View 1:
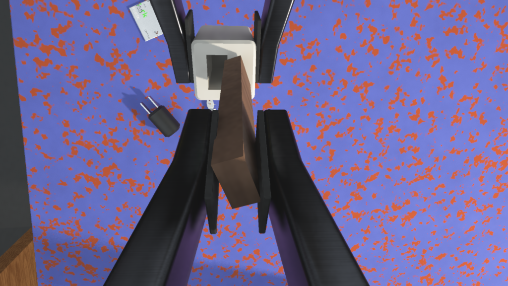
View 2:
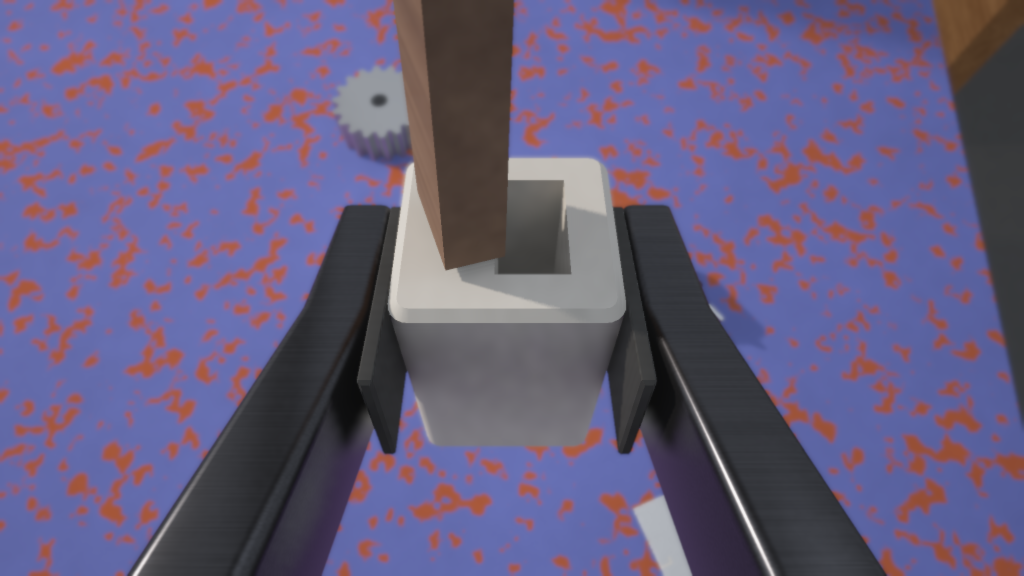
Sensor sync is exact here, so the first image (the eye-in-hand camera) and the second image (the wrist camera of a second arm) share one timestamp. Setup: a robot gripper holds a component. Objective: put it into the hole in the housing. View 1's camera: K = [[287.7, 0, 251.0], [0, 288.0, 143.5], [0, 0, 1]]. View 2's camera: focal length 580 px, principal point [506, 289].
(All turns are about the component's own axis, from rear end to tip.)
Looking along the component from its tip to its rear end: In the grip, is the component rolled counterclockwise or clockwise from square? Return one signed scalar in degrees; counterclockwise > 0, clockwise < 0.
-19
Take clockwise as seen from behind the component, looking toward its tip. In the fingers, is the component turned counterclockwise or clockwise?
counterclockwise
